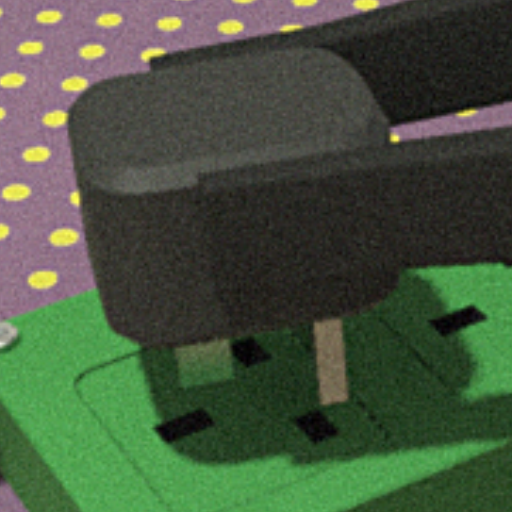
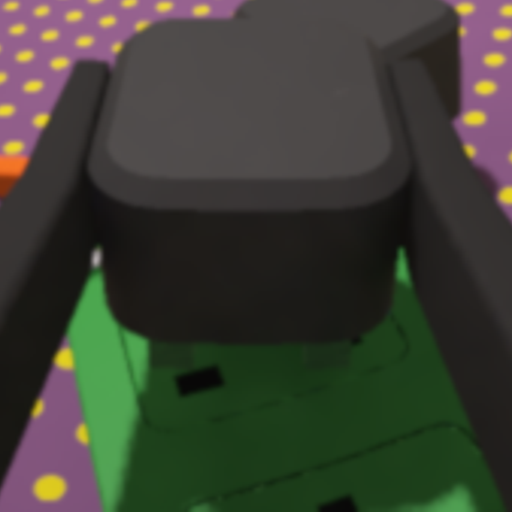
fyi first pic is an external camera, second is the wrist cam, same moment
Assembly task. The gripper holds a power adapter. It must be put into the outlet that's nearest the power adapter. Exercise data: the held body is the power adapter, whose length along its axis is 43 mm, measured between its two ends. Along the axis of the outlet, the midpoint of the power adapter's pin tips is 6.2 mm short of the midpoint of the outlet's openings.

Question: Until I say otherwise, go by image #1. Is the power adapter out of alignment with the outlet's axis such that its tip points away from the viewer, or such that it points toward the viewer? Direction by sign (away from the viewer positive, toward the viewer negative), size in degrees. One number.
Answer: -7
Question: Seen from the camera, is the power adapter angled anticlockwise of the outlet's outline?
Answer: No
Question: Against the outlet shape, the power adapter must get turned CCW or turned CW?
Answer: CCW
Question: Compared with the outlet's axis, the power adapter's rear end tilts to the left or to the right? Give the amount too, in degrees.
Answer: 2 degrees left
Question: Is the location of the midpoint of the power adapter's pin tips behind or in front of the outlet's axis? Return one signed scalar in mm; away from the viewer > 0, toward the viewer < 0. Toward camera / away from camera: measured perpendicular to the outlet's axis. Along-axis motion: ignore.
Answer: 1.1
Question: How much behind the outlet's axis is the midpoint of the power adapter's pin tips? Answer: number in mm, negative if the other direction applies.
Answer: 1.1
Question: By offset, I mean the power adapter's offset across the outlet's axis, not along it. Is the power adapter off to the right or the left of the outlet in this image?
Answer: The right
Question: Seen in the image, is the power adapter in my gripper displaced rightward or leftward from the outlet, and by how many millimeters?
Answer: Rightward, 4.5 mm
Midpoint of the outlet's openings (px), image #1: (227, 409)
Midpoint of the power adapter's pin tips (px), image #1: (253, 370)
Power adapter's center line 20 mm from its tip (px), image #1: (240, 253)
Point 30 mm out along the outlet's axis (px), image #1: (212, 247)
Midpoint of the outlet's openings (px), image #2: (251, 320)
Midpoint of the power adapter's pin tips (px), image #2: (249, 316)
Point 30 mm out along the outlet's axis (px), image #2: (224, 185)
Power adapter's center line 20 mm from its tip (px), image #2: (249, 223)
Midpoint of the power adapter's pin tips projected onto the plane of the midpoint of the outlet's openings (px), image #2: (254, 341)
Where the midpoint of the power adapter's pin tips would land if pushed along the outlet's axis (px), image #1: (256, 401)
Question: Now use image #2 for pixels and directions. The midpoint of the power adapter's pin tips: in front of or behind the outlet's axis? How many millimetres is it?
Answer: 4.6 mm in front
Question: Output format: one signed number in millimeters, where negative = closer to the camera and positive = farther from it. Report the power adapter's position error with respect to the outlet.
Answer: -4.6
